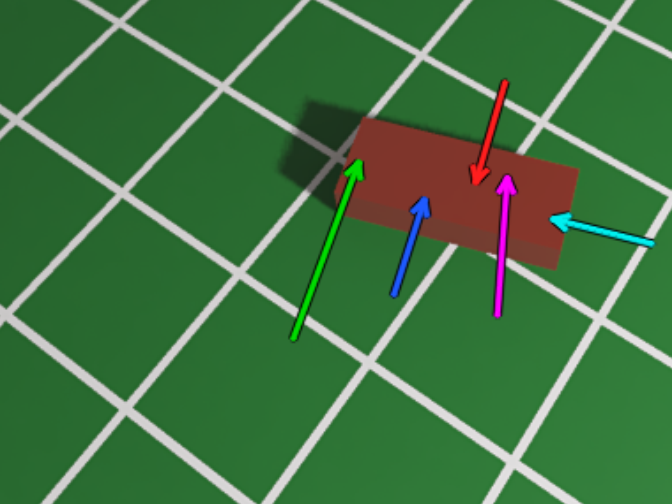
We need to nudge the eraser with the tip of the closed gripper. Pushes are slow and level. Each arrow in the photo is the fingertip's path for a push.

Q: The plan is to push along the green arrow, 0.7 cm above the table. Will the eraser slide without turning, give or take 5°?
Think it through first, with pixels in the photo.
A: The push goes from (293, 338) to (358, 162).
In the photo, it goes mostly up.
The center of mass is at (457, 192).
The push's line passes left of the center of mass.
Pushing up, left of the center of mass, turns it clockwise.
Answer: No
